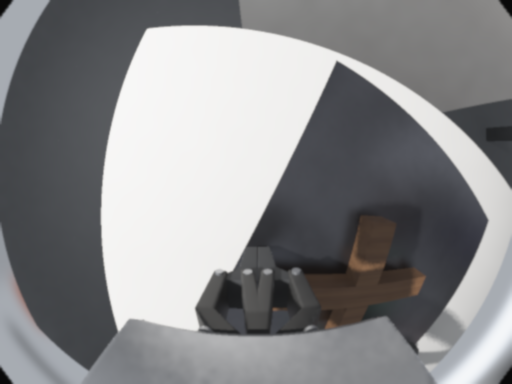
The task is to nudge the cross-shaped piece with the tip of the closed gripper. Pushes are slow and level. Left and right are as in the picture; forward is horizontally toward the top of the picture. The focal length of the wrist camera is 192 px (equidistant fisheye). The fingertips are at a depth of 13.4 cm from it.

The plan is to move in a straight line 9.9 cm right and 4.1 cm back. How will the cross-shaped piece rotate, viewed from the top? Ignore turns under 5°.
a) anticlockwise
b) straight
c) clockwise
b
